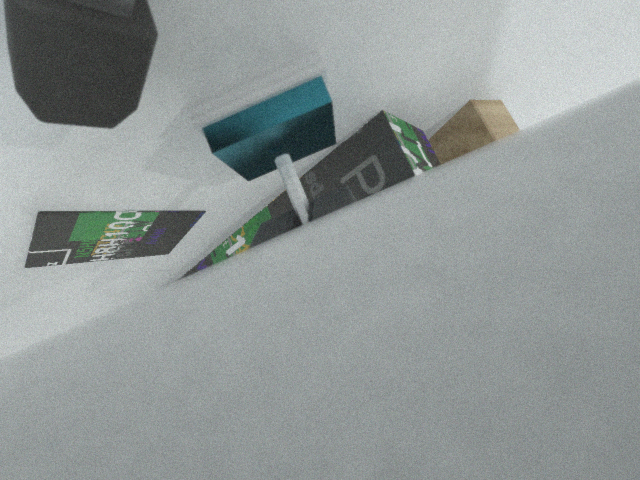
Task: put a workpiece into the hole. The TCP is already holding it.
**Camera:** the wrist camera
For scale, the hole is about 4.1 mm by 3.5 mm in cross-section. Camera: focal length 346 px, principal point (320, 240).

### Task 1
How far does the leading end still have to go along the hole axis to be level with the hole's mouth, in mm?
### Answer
2.4 mm

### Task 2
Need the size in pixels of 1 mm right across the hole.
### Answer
4.2

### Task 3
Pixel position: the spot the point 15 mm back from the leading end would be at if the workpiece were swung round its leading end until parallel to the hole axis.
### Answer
(305, 215)

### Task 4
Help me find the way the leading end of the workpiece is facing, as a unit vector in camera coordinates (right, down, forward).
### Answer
[-0.38, -0.92, 0.08]

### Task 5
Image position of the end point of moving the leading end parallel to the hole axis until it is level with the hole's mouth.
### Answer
(277, 148)

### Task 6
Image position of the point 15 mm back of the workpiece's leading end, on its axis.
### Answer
(305, 215)

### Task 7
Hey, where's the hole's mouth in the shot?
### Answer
(275, 149)

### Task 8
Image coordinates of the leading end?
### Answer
(281, 157)

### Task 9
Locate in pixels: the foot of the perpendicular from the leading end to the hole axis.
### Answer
(279, 158)

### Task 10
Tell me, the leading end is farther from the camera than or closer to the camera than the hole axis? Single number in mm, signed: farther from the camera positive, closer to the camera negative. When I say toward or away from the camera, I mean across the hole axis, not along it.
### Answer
-0.3

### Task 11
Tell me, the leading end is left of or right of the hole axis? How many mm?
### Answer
Right, 0.6 mm

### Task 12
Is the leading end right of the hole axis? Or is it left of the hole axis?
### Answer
Right

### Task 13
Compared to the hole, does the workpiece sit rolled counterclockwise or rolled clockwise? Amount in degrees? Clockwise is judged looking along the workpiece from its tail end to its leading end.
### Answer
Hard to tell from this view: somewhere between 1° clockwise and 29° counterclockwise. I'd look again from closer, or from another side.
